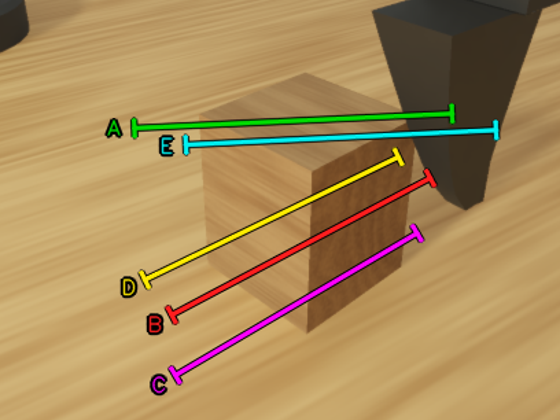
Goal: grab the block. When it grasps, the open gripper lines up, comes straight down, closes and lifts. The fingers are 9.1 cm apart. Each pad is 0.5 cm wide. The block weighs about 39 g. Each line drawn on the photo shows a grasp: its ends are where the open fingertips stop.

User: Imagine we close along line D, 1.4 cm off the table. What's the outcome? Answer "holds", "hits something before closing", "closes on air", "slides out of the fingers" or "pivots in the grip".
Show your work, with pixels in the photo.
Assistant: Open fingertips: (144, 279) and (398, 156)
Way in: clear.
The fingers overlap it by 3.2 cm from their tips.
Width at the pads: 3.7 cm
Once gripped, the pads press on it head-on.
Weight: about 39 g
Center of mass: (305, 195), 0.8 cm horizontally from the middle of where it's gripped
The pads can hold that.
Answer: holds
